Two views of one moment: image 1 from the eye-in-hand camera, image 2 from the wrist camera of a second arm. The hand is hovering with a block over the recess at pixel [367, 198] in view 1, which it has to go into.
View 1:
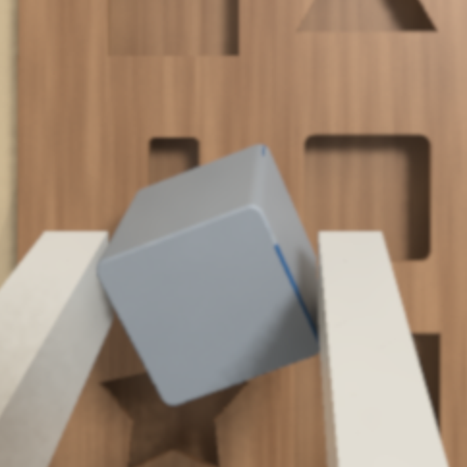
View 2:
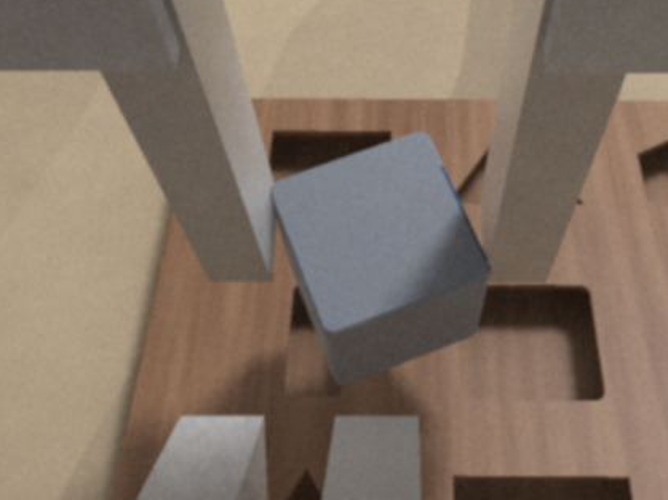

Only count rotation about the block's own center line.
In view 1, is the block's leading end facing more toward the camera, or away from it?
Away

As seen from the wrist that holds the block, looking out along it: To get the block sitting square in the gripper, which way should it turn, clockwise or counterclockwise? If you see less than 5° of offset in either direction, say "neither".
Clockwise
